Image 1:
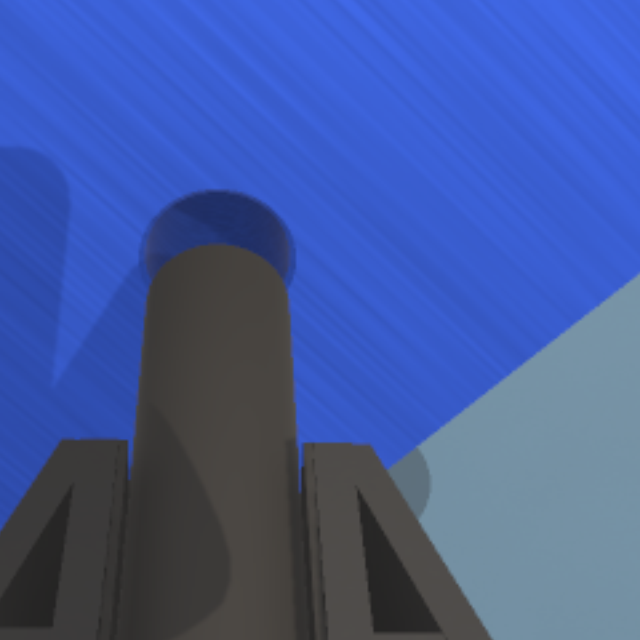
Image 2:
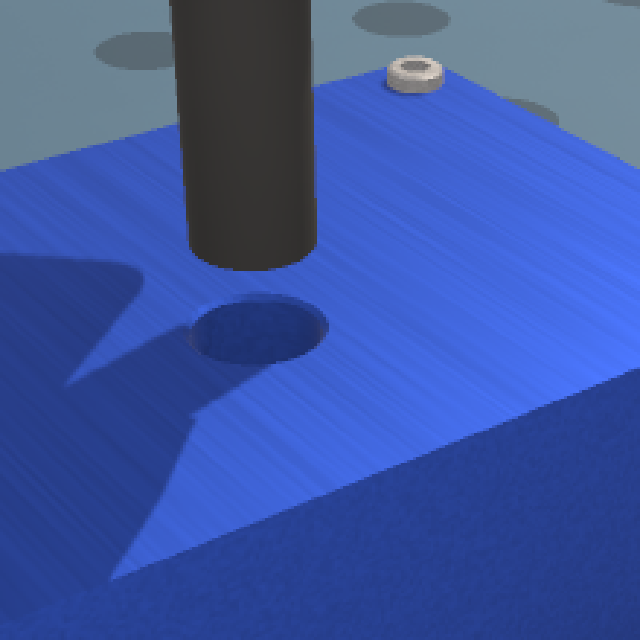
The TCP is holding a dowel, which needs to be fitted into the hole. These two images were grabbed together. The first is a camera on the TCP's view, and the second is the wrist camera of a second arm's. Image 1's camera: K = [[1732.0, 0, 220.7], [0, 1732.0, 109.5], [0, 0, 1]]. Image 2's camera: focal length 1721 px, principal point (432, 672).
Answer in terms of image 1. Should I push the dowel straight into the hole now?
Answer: Yes. It's lined up and straight, so push it straight in.
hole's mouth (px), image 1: (217, 259)
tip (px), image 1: (217, 307)
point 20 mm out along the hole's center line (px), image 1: (215, 398)
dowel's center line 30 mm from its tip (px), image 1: (213, 562)
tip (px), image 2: (253, 240)
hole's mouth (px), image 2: (256, 327)
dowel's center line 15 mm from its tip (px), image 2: (243, 65)
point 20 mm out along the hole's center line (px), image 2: (244, 106)
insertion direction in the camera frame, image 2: [-0.02, 0.76, 0.65]
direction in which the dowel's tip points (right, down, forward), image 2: [-0.02, 0.76, 0.65]
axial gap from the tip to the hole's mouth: 8 mm
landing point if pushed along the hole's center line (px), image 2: (257, 325)
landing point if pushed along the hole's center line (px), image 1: (218, 255)
